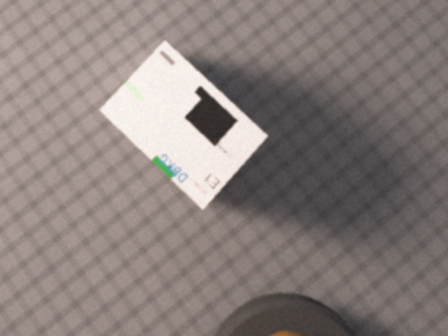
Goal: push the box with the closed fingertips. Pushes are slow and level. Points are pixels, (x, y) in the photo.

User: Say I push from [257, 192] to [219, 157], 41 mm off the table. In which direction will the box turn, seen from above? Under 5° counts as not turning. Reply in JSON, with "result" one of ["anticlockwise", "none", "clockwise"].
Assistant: {"result": "none"}
